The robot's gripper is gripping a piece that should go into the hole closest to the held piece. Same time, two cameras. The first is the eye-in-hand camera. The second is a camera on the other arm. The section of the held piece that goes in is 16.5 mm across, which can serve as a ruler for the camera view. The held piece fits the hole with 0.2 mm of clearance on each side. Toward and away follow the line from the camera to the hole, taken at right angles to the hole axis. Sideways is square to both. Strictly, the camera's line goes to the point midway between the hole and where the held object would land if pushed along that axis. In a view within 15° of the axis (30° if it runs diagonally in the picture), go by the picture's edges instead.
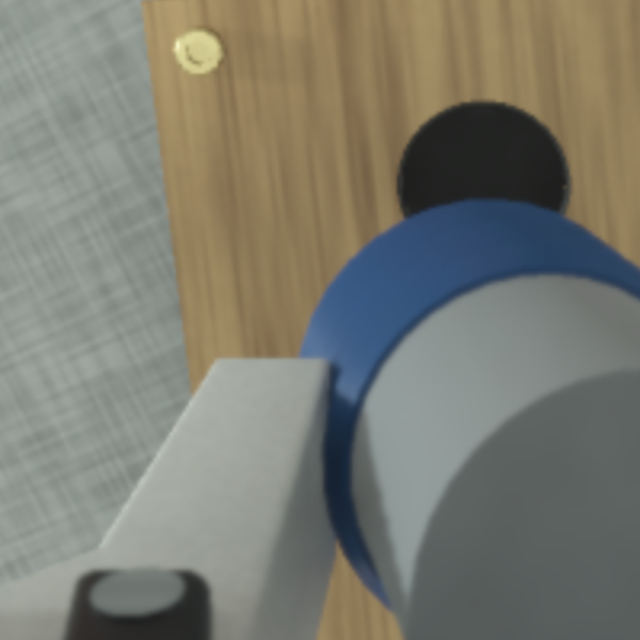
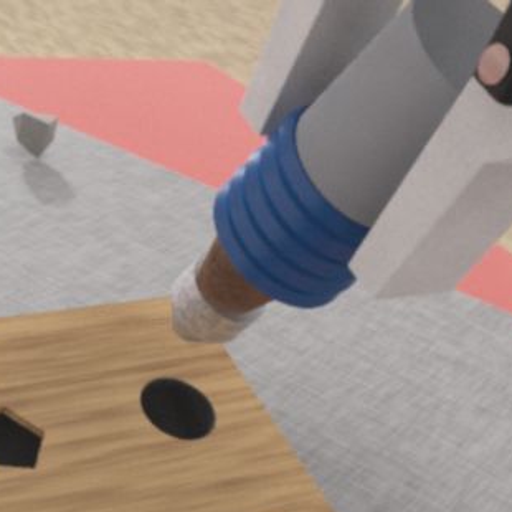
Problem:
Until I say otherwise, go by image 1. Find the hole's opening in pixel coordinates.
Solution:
x=483, y=185
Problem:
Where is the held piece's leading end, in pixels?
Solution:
x=420, y=298
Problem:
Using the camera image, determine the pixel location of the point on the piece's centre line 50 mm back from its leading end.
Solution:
x=539, y=459
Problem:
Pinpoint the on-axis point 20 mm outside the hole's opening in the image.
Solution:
x=475, y=238
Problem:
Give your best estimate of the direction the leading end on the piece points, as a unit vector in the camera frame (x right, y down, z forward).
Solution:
[-0.23, -0.11, 0.97]
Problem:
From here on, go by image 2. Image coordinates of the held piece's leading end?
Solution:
x=186, y=326
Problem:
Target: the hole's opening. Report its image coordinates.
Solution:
x=178, y=408
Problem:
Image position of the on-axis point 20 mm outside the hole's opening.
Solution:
x=217, y=346
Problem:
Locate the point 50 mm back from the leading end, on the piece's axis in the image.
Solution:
x=359, y=167
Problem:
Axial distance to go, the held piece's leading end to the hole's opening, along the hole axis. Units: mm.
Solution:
21.0 mm
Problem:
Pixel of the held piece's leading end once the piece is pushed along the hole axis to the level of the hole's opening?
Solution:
x=147, y=392
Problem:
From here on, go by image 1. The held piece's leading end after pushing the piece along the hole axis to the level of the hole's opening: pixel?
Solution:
x=434, y=237
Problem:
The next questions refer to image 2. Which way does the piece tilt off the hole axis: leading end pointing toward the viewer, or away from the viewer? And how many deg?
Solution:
Away, 6°
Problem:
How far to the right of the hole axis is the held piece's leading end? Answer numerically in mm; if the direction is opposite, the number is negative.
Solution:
-7.5
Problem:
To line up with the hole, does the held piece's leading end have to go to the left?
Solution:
No
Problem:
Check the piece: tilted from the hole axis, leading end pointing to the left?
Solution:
Yes
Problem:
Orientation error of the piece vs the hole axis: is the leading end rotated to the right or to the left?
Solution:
Left
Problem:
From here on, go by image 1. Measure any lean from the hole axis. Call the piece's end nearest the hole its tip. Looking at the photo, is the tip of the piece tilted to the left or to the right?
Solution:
To the left.
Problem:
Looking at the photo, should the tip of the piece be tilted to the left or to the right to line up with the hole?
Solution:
To the right.
